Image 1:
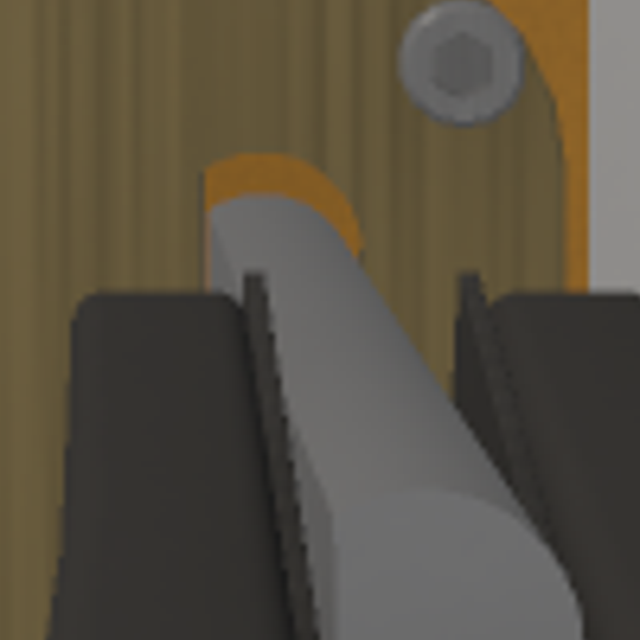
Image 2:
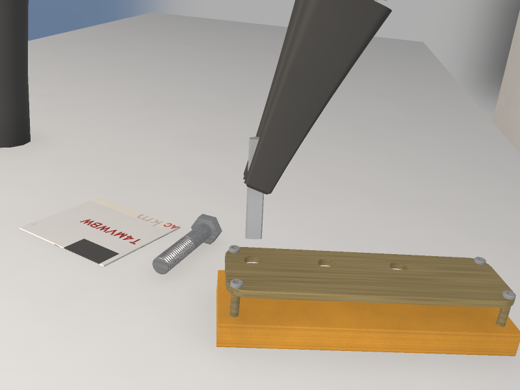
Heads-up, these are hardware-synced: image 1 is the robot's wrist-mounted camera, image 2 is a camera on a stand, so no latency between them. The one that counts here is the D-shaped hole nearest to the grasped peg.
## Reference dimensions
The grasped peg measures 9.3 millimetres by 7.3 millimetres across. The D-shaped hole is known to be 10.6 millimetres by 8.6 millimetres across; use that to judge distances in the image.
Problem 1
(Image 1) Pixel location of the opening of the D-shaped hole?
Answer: (262, 250)

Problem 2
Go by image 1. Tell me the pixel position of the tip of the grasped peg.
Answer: (262, 289)

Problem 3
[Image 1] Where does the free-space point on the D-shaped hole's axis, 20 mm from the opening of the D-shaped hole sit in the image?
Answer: (255, 340)

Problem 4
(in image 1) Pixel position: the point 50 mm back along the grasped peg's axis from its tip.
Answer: (399, 591)

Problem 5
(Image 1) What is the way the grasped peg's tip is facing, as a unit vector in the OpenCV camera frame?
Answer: [0.00, 0.04, 1.00]

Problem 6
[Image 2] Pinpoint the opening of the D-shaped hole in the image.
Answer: (253, 260)

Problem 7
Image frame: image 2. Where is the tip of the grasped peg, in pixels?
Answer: (253, 237)

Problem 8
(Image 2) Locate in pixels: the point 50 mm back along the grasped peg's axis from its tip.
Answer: (257, 149)

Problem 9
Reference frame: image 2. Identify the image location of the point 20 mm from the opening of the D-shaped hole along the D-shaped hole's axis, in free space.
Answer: (256, 228)

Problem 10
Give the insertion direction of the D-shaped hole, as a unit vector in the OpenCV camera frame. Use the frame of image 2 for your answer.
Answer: [-0.09, 0.92, 0.38]

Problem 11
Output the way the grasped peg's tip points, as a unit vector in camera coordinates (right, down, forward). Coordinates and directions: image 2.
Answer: [-0.05, 0.96, 0.28]

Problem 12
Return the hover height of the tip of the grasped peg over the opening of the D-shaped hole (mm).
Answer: 14 mm

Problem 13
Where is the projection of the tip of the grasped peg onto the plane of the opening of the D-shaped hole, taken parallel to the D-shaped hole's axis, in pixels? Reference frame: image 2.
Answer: (251, 259)

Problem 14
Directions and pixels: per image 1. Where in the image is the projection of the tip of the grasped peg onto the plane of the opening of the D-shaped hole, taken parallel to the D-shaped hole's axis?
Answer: (267, 230)

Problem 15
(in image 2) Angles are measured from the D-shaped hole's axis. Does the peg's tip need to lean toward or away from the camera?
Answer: It needs to lean away from the camera.

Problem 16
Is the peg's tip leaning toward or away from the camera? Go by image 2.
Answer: It's leaning toward the camera.

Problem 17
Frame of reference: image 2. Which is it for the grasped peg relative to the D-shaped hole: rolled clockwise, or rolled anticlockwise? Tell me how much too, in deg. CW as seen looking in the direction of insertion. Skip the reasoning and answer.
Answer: 0°

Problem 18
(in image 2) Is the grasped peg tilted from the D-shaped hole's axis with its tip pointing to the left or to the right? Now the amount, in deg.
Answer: Right, 3°

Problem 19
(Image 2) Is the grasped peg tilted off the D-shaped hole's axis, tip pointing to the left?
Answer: No

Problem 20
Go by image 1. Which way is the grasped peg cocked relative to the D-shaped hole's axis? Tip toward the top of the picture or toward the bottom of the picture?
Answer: Down

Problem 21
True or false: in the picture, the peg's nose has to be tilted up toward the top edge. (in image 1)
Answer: True
